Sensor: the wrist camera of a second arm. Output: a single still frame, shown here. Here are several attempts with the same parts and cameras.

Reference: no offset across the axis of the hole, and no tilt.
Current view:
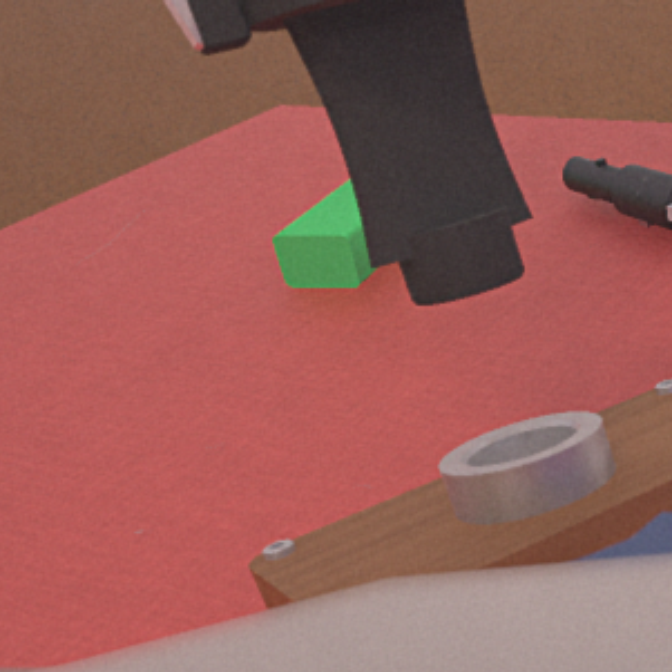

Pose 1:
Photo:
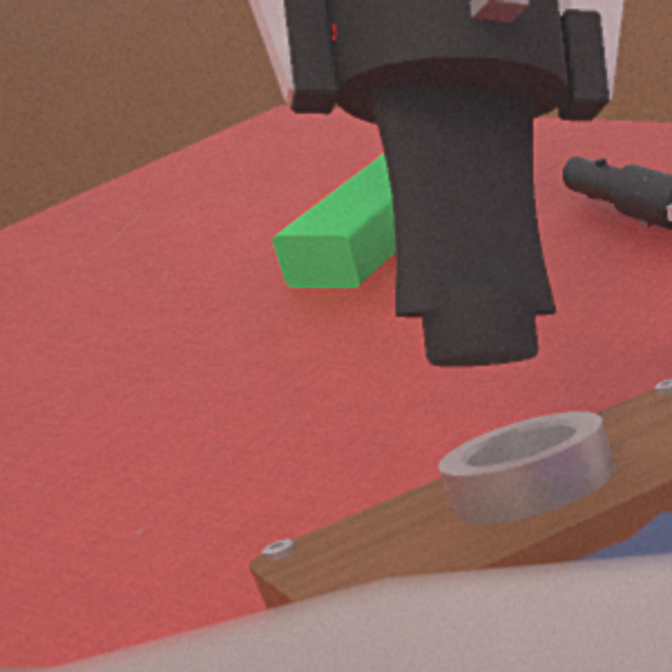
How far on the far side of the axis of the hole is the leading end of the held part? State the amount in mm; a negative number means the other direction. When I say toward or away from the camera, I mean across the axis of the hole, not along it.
5.1
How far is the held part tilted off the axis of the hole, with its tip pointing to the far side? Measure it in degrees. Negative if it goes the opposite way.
-18
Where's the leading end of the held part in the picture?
x=483, y=359
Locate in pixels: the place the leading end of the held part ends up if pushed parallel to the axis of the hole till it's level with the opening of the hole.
x=509, y=437
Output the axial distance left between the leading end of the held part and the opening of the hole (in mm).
13.5 mm
